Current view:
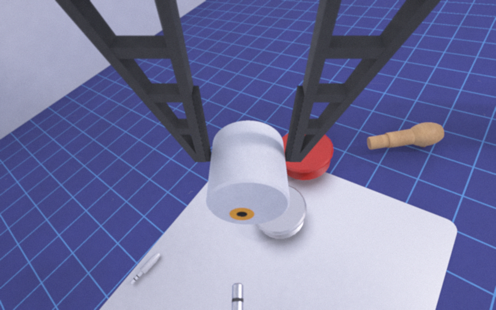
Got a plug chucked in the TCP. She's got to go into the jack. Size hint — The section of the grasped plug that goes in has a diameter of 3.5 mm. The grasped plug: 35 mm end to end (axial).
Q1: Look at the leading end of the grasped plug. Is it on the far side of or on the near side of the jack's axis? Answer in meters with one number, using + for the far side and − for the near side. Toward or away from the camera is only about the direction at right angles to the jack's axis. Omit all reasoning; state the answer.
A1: -0.004
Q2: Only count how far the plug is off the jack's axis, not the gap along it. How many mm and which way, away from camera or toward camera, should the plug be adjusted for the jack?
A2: 4 mm away from the camera.
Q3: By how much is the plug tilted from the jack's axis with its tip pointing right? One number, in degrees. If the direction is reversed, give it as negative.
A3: -1
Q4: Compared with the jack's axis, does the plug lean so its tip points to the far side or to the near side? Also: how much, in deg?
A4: Can't tell exactly from this view: probably between 15° to the near side and 14° to the far side. A closer look or another angle would help.
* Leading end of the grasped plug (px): [237, 283]
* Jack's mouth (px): [241, 214]
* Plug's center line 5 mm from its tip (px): [237, 301]
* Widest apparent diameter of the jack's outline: 11 px
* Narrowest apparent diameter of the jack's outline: 6 px
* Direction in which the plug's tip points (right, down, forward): [-0.01, -0.77, 0.64]
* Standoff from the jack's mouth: 0.026 m
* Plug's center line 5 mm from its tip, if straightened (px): [237, 301]
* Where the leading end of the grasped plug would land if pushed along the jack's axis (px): [239, 208]
